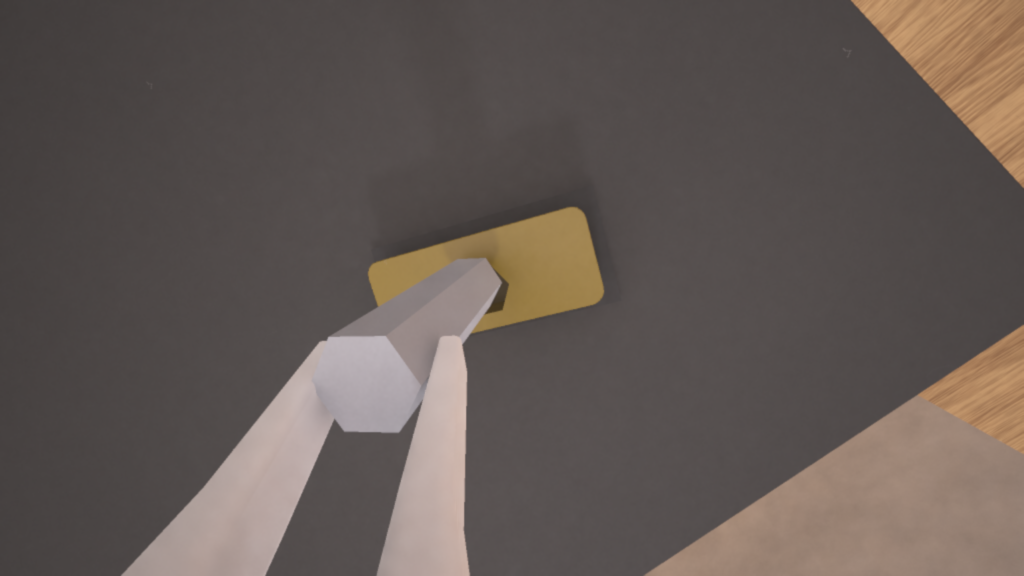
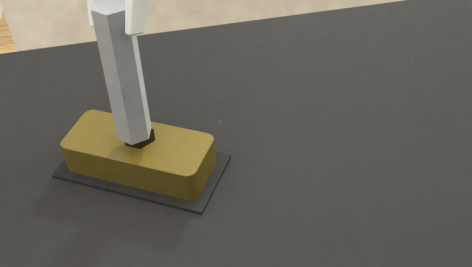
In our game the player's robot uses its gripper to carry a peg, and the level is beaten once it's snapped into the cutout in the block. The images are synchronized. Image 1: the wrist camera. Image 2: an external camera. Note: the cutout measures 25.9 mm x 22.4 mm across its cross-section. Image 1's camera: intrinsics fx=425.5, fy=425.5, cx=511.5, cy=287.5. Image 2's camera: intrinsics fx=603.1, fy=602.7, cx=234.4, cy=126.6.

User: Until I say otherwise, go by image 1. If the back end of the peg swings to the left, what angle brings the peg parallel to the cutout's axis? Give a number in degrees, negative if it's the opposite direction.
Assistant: +1
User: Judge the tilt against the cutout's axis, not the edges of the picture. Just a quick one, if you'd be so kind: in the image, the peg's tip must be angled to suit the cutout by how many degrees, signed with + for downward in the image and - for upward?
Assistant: +2°
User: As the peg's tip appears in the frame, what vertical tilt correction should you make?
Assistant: Tip tilted down
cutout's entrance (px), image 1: (483, 290)
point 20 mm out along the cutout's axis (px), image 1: (472, 299)
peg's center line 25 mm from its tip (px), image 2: (129, 105)
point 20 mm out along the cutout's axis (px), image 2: (134, 116)
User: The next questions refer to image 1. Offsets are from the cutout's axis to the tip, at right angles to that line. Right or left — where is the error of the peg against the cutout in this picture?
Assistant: Left
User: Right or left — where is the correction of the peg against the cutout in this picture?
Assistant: Right
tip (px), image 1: (473, 283)
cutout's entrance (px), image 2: (139, 137)
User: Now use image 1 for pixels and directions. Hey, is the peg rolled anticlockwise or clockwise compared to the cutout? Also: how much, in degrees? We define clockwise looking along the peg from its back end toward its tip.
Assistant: 12 deg clockwise
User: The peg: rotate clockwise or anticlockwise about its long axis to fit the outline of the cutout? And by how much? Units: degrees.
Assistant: 12 deg anticlockwise
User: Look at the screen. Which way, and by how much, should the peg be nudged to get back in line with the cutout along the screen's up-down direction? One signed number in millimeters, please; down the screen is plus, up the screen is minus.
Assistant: +5 mm
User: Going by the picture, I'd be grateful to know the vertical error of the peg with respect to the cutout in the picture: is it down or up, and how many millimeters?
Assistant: Up, 5 mm
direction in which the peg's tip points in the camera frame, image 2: [0.04, 0.77, 0.64]
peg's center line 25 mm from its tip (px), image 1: (458, 296)
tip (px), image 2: (134, 133)
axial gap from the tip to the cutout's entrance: 9 mm
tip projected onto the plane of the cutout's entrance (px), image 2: (136, 142)
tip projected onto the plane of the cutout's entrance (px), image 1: (478, 279)
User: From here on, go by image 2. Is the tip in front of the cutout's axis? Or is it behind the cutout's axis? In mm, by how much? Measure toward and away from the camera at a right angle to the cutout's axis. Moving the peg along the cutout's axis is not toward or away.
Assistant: 5 mm in front
